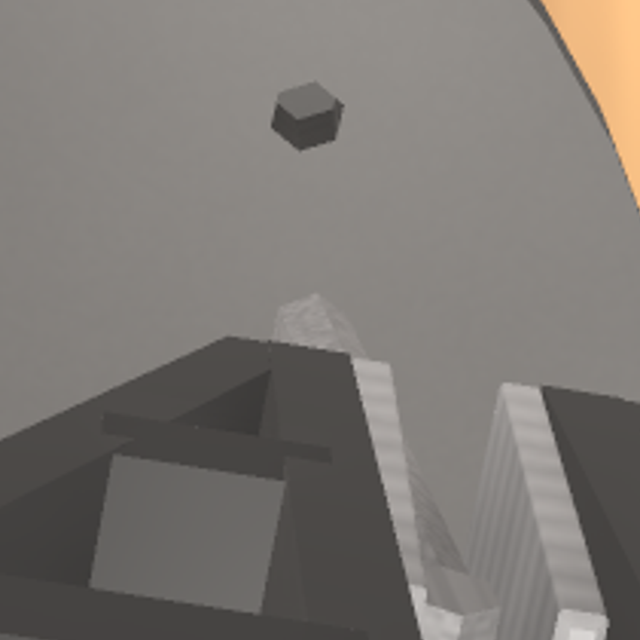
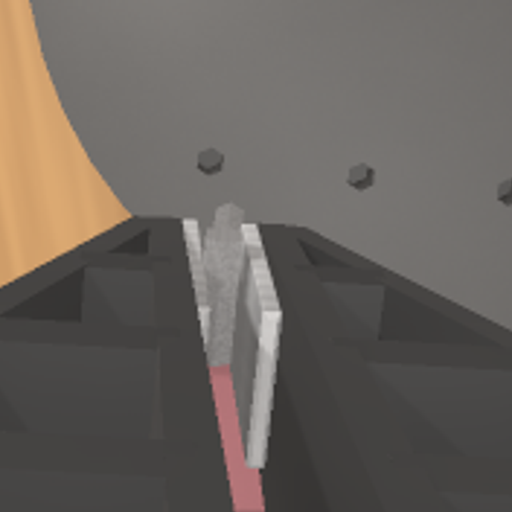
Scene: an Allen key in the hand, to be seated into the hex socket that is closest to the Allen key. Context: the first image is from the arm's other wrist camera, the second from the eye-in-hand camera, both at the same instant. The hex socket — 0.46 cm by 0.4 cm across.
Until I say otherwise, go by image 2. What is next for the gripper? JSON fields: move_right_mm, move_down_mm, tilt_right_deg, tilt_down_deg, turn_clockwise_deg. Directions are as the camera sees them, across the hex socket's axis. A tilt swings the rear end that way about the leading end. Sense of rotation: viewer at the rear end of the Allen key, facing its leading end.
{"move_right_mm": -0.6, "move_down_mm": -0.4, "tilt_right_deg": 7, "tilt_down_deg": -6, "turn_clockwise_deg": 2}
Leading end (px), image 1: (308, 328)
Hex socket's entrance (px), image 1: (307, 116)
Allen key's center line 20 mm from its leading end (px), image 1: (385, 508)
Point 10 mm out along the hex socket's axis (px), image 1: (311, 186)
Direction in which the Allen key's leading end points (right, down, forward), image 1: [-0.16, -0.23, 0.96]
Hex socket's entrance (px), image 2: (210, 161)
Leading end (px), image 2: (229, 216)
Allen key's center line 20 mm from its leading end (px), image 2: (221, 286)
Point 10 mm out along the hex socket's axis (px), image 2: (214, 177)
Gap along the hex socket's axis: 28.1 mm
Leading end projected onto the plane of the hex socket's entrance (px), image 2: (214, 164)
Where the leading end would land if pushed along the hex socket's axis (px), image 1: (297, 108)
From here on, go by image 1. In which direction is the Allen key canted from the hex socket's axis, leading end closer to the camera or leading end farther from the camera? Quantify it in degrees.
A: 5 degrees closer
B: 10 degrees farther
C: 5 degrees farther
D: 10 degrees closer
C
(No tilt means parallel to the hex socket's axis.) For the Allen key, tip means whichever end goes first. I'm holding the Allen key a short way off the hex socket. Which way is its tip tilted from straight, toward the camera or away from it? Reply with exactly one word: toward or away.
away
